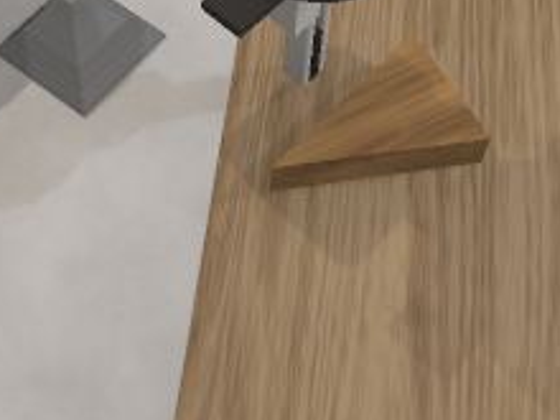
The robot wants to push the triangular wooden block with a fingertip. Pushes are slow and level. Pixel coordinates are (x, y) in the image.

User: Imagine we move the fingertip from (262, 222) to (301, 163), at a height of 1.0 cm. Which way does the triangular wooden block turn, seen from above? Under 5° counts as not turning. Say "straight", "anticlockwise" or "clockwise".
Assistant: clockwise
